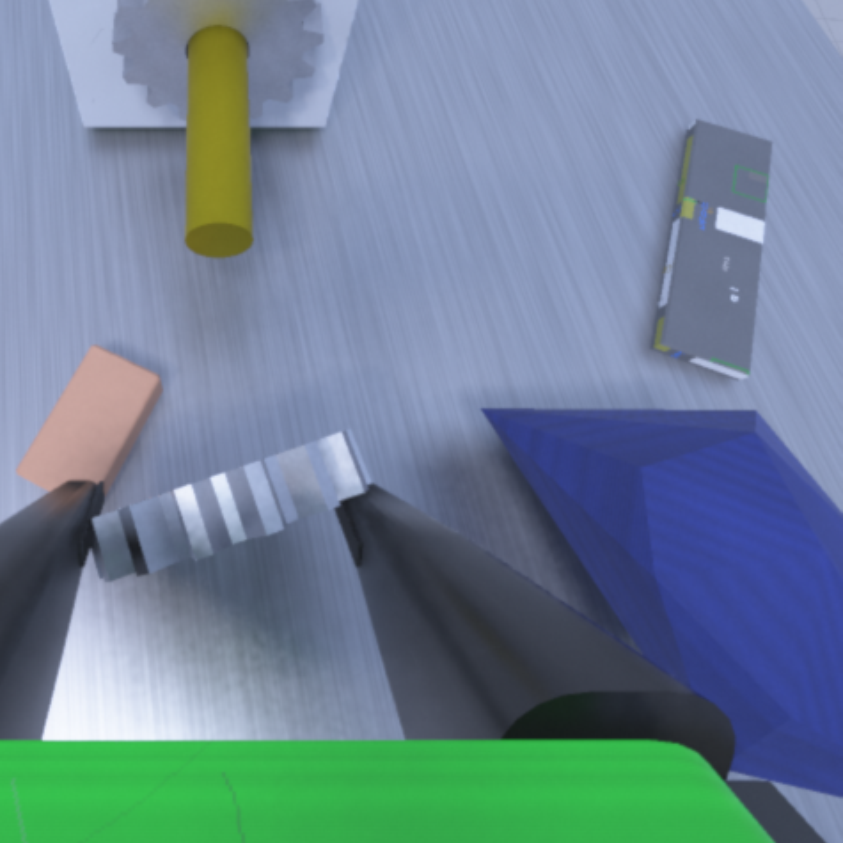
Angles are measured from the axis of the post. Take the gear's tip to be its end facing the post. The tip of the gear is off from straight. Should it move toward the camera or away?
away
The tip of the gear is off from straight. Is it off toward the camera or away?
toward
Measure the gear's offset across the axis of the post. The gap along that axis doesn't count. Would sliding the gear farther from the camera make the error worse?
Yes
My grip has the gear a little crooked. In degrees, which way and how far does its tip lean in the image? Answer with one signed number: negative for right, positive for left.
18.5°
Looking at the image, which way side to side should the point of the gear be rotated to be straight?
Right
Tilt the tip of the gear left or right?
Right
